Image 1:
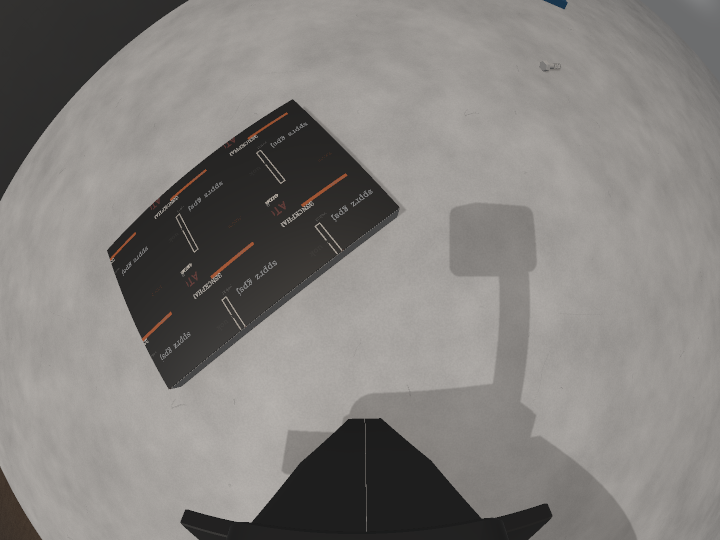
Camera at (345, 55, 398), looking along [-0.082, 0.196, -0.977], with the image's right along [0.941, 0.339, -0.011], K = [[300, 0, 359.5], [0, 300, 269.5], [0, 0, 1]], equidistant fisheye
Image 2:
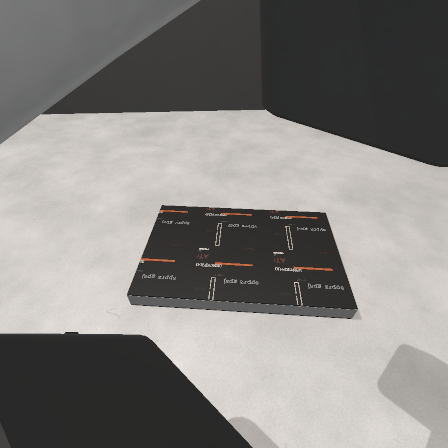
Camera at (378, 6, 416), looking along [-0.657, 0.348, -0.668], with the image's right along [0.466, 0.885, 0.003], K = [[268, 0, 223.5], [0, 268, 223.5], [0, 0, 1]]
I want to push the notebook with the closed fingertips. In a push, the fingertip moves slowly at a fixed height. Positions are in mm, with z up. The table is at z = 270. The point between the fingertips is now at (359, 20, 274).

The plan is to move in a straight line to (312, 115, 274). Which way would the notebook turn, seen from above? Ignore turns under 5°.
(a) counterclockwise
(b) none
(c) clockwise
a

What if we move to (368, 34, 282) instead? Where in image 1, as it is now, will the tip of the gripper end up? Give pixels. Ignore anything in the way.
(400, 402)
